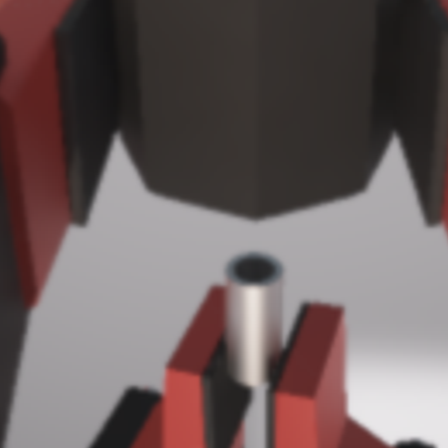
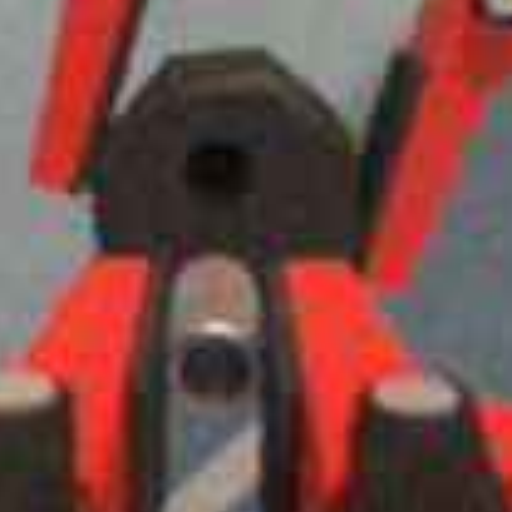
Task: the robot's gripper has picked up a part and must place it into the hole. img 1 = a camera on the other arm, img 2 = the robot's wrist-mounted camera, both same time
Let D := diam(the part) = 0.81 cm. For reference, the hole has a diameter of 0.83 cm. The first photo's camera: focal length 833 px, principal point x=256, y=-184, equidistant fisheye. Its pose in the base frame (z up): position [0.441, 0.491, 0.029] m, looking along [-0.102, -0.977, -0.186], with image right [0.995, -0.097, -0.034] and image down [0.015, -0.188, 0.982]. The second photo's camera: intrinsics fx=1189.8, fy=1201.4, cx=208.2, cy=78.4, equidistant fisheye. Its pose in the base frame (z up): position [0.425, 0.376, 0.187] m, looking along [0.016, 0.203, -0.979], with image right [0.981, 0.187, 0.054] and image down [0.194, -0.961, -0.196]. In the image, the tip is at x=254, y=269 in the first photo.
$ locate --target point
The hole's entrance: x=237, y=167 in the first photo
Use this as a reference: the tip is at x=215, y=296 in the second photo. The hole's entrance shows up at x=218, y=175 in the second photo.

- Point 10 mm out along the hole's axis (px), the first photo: x=238, y=233
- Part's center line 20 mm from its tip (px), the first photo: x=254, y=366
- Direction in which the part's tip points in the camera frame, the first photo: [0.00, -0.99, -0.14]
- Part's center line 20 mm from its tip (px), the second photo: x=214, y=371
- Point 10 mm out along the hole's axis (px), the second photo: x=218, y=194
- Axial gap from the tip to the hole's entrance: 21.8 mm
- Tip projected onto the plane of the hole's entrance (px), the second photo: x=216, y=238
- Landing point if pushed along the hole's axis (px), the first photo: x=254, y=138

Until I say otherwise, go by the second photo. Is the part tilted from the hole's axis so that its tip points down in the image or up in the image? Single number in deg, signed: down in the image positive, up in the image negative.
0.0

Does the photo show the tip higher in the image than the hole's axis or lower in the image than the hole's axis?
Lower

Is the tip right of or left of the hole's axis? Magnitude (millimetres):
Left, 0.3 mm

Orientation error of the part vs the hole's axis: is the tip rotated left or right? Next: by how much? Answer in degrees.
0.0°

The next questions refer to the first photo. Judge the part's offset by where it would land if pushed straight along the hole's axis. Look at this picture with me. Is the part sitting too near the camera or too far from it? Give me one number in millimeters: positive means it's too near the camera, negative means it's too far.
-7.1 mm

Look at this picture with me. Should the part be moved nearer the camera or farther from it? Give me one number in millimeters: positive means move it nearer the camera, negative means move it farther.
+7.1 mm

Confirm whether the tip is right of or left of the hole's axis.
Right

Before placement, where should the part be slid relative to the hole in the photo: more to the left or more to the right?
It should be slid more to the left.
